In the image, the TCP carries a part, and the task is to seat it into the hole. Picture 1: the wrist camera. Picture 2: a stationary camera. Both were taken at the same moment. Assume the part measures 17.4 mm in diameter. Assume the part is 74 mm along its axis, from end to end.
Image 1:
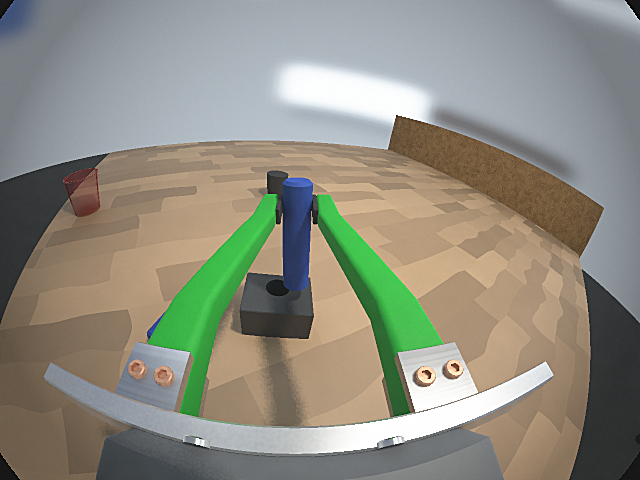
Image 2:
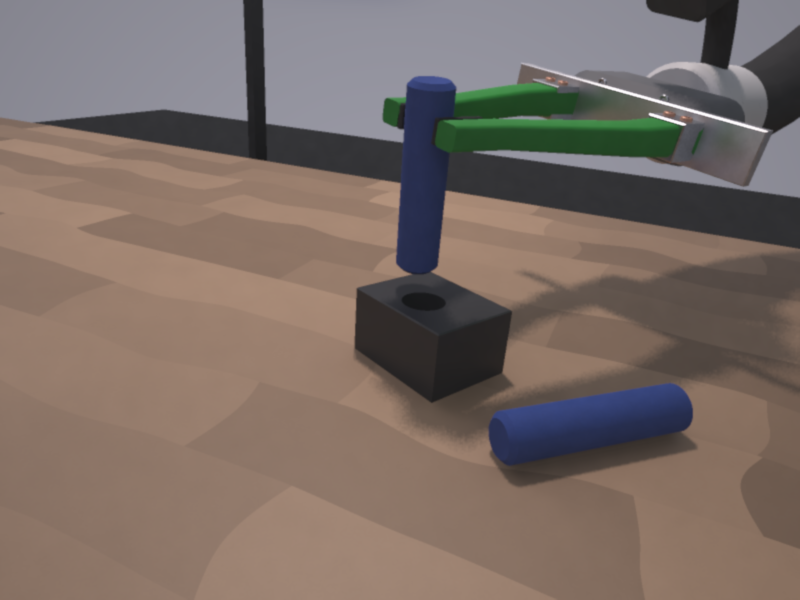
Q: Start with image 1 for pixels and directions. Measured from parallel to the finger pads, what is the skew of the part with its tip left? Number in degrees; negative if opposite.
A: 1
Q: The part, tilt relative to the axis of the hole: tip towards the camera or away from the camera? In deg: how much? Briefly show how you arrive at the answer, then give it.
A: Tip at [295, 285]
50 mm back along its center line: [296, 218]
If it were straight, that would be at [305, 222]
The difference has a component of 3.3 px away from the camera
At about 0.78 px/mm, that's 3.3 / 0.78 = 4.2 mm
Its top leans asin(4.2 / 50) = 5° that way, so its tip points towards the camera
=> 5° towards
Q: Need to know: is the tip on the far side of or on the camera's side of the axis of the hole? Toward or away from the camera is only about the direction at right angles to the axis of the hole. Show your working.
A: Image 1: tip at [295, 285], hole at [277, 287]
Image 2: tip at [416, 266], hole at [423, 301]
Let g be the gap along the axis, d the offset away from image 1's camera, and s the offset to the right in image 1
s ≈ 12.7 mm
In image 1 it looks 2.8 mm out along the axis: 0.72 g + 0.69 d - 0.03 s = 2.8
In image 2 it looks 14.0 mm out along the axis: 0.91 g - 0.26 d + 0.31 s = 14.0
Solving: g = 9.5 mm, d = -5.3 mm
=> Camera's side
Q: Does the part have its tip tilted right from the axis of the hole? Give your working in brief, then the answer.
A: Tip at [295, 285]
50 mm back along its center line: [296, 218]
If it were straight, that would be at [305, 222]
The difference has a component of 8.8 px left
At about 1.69 px/mm, that's 8.8 / 1.69 = 5.2 mm
Its top leans asin(5.2 / 50) = 6° that way, so its tip points right
=> Yes
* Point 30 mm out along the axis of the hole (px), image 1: [280, 255]
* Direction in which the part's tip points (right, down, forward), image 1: [-0.06, 0.89, 0.44]
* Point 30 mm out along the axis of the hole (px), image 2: [430, 228]
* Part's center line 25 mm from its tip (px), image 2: [421, 210]
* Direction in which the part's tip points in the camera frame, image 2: [-0.06, 0.85, 0.52]
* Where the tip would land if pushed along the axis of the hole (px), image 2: [414, 287]
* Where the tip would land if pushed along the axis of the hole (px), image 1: [294, 294]
